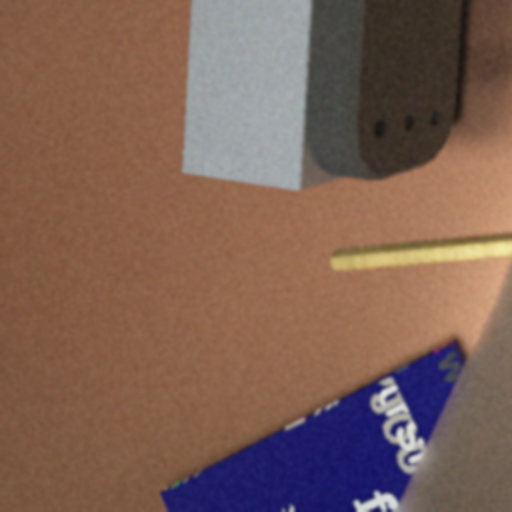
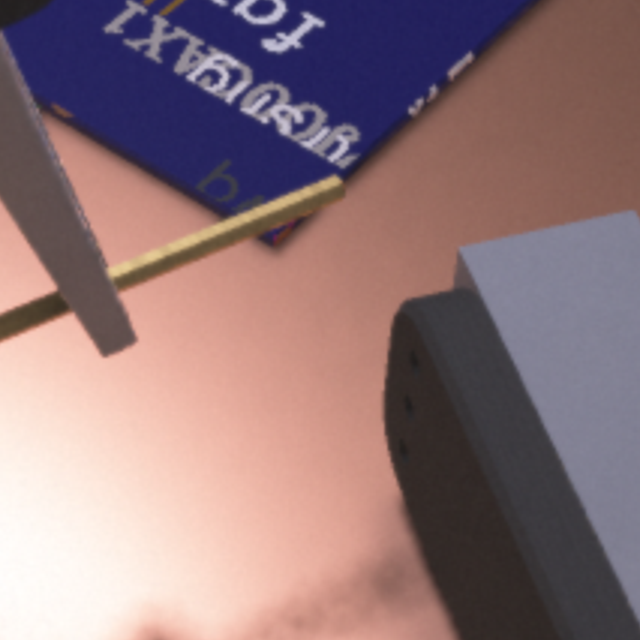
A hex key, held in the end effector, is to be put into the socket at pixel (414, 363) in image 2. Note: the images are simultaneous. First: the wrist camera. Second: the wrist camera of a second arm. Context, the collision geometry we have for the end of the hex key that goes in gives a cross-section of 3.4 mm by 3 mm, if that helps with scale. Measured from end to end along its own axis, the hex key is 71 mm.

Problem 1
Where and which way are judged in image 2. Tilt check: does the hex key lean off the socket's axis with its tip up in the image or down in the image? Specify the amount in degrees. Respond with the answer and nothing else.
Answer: 10 deg up

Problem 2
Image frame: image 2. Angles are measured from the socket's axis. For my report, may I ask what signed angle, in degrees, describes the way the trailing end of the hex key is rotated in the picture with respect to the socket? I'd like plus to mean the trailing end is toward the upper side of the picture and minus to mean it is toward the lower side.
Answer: -10°

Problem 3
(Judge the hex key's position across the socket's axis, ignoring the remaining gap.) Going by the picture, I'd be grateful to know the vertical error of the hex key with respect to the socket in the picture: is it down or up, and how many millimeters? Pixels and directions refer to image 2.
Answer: Up, 24.0 mm

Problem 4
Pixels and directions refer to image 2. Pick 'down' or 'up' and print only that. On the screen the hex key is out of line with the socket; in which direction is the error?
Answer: up

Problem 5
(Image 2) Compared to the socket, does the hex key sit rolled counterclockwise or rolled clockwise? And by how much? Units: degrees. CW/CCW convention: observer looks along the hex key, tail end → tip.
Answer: Can't tell exactly from this view: somewhere between 10 deg clockwise and 23 deg counterclockwise. A closer look or another angle would help.

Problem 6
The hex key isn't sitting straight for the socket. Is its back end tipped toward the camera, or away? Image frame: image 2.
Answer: Toward

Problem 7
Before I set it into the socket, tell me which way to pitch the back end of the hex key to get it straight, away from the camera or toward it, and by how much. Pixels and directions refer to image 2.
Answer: Away from the camera by 9°

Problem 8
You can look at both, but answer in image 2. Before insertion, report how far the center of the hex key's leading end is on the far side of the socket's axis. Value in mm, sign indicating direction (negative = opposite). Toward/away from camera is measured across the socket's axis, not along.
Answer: -2.1

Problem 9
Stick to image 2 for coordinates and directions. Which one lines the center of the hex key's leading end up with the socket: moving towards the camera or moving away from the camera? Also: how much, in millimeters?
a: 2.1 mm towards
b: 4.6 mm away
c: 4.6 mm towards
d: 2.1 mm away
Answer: d

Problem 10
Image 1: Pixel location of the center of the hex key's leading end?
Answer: [337, 259]

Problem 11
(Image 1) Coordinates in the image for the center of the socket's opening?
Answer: [380, 128]

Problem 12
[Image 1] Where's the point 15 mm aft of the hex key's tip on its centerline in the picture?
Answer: [425, 251]

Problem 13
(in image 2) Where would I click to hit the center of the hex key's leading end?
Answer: [339, 187]

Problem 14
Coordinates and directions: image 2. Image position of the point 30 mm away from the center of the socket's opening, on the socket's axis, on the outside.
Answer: [192, 413]

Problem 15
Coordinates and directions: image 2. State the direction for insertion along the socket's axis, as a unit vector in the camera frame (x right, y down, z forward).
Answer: [0.95, -0.22, 0.22]

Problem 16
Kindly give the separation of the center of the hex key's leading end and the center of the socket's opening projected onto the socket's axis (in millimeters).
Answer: 5.5

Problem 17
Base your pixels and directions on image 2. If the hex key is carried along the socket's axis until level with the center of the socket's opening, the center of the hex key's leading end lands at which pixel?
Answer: [380, 179]

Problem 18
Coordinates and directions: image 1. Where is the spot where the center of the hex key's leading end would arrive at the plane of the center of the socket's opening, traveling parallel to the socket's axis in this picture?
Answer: [306, 253]
